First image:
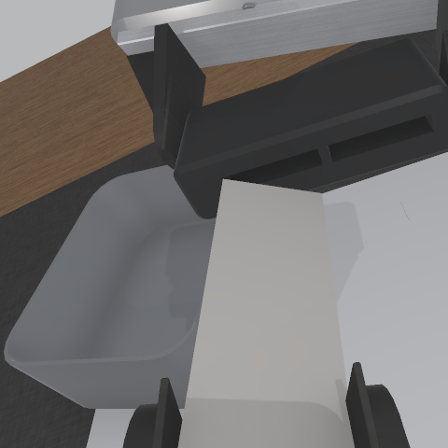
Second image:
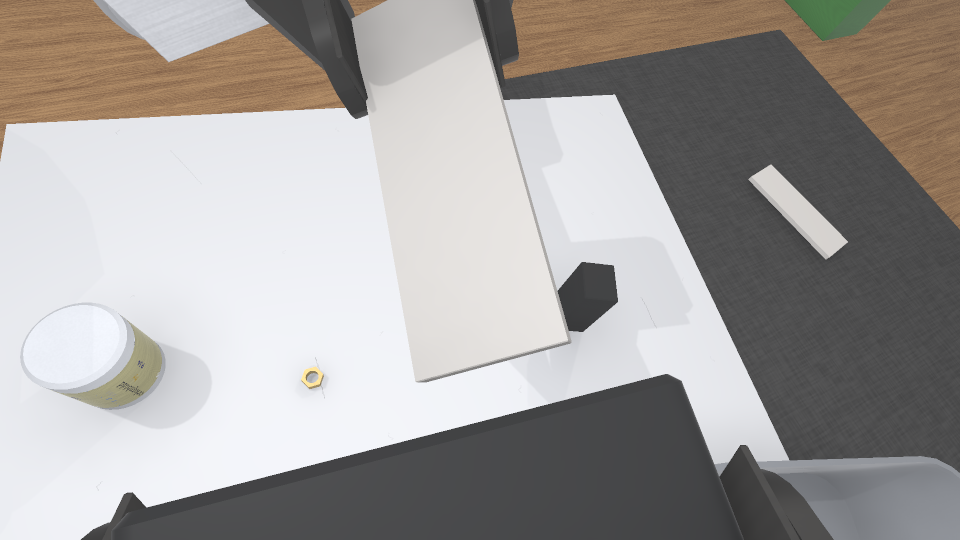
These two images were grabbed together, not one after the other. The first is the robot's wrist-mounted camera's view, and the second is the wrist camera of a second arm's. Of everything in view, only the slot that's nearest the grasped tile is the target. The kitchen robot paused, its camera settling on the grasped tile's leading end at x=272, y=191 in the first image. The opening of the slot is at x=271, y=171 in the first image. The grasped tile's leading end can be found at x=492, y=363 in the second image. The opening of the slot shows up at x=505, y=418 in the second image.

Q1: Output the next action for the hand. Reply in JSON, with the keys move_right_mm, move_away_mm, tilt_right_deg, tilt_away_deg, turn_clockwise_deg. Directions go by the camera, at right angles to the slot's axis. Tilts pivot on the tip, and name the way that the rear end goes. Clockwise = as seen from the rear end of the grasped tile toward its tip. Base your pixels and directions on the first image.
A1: {"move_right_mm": 0.1, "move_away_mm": -0.1, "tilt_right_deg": 2, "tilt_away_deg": 2, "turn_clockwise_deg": -29}
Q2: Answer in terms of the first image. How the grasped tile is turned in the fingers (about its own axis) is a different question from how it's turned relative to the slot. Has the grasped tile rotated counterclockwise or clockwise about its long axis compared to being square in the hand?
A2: clockwise
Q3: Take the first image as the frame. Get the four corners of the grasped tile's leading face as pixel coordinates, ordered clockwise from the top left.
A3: x=223, y=178, x=321, y=192, x=318, y=203, x=221, y=189
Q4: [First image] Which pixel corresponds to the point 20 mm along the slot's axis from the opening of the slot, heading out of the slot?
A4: x=273, y=217
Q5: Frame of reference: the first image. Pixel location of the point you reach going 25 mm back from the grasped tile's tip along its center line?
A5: x=270, y=255
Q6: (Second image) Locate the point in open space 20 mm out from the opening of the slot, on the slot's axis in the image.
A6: x=475, y=303
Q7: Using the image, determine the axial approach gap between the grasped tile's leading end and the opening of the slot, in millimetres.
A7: 9.1 mm
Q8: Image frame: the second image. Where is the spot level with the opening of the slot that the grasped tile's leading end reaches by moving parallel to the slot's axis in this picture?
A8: x=506, y=417
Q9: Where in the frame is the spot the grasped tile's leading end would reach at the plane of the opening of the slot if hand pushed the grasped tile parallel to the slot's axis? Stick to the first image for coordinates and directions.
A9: x=271, y=171
